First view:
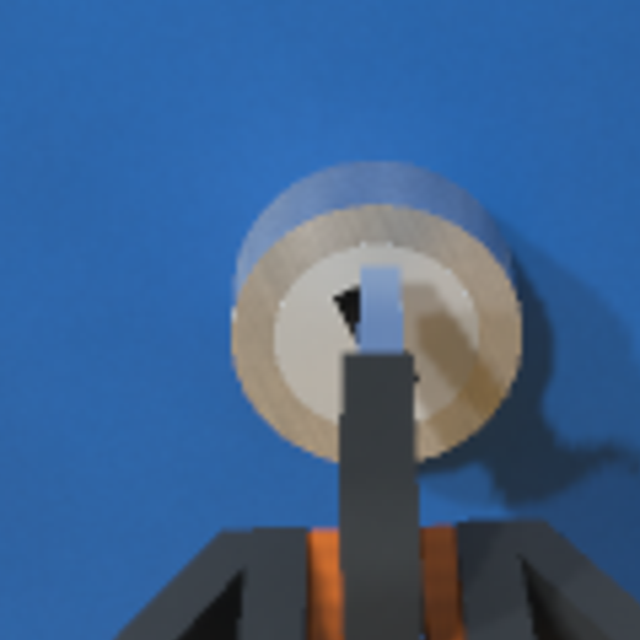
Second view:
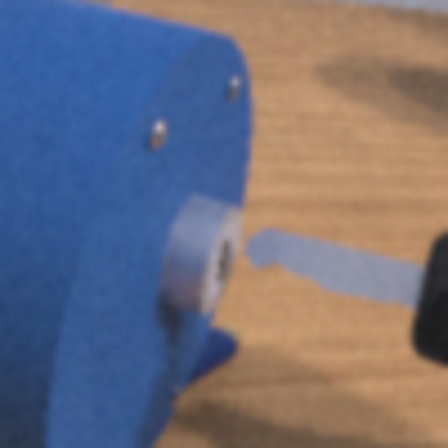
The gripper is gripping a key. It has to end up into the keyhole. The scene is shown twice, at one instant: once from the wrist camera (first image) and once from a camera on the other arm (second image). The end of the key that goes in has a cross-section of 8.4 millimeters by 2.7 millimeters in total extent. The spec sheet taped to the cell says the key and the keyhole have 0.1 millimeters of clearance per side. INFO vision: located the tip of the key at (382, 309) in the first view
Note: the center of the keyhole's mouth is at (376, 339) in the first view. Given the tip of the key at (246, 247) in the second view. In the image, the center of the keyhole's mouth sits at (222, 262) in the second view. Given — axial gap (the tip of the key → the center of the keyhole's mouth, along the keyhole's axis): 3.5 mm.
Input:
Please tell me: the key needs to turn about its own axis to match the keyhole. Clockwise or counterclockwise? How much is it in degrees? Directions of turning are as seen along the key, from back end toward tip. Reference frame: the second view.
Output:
22 deg counterclockwise
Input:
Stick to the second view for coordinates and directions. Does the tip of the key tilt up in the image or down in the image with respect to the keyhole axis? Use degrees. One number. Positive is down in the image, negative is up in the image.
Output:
4
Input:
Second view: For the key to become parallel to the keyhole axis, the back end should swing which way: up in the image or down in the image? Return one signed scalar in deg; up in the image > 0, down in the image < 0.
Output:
-4
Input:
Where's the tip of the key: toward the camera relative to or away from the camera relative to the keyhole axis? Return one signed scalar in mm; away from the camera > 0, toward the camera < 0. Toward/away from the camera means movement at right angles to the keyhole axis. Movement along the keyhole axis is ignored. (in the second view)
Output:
0.4
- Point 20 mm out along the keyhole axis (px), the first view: (384, 478)
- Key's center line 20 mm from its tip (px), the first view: (383, 429)
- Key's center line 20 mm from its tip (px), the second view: (352, 273)
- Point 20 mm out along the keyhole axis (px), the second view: (325, 295)
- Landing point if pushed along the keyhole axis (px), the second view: (228, 241)
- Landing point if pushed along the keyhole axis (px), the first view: (381, 288)
